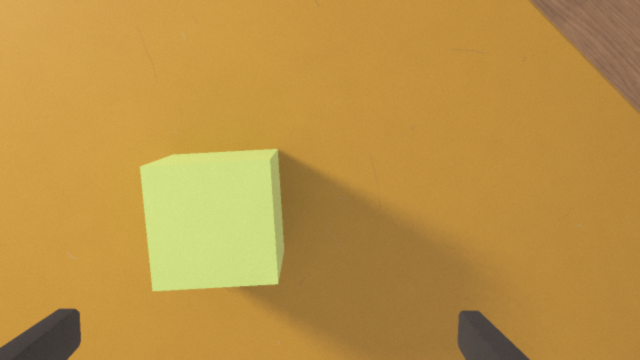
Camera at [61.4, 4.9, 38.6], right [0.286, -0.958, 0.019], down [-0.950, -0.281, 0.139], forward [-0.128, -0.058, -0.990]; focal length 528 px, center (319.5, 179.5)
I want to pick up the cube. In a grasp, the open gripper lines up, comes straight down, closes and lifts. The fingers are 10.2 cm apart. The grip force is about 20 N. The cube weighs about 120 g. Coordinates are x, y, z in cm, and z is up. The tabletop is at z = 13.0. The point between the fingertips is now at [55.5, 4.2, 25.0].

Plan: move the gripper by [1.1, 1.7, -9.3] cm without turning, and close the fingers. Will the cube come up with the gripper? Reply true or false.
true
